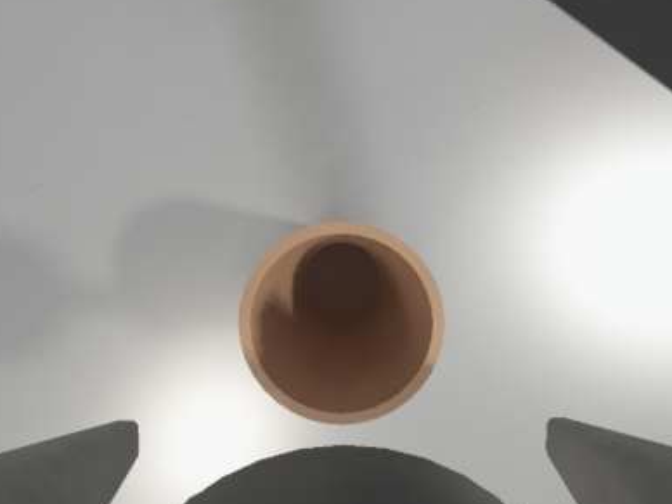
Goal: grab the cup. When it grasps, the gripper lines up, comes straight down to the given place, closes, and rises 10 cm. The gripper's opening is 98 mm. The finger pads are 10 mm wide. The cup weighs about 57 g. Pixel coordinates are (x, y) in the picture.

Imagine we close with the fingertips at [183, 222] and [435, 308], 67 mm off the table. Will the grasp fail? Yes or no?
No
